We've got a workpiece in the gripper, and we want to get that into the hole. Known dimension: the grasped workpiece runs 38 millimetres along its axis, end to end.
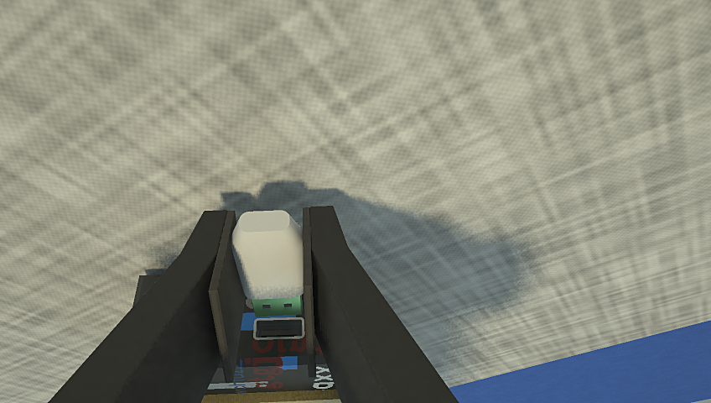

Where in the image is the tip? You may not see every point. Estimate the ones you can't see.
(279, 308)
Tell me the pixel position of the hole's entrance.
(279, 328)
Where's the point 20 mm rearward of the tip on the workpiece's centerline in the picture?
(272, 267)
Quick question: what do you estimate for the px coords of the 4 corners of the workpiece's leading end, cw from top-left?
(256, 301), (302, 299), (302, 314), (255, 317)
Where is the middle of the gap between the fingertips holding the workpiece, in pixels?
(272, 251)
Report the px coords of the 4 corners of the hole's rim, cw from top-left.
(256, 320), (301, 319), (302, 336), (255, 337)
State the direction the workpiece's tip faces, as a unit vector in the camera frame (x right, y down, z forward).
[-0.03, 0.62, 0.78]
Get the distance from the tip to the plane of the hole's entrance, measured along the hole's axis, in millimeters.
9.1
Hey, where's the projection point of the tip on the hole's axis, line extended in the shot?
(278, 313)
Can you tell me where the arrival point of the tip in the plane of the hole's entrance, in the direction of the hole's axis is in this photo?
(279, 323)
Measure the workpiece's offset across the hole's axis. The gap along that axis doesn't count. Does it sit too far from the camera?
Yes.
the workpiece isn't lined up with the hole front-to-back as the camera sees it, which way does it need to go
forward, toward the camera
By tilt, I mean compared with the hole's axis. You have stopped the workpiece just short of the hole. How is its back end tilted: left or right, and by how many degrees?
Left, 4°
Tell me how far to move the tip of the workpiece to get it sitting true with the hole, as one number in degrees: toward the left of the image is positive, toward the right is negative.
4°
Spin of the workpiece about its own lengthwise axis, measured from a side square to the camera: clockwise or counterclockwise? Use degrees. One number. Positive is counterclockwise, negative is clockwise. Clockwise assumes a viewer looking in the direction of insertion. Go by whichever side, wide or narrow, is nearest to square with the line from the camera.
-9
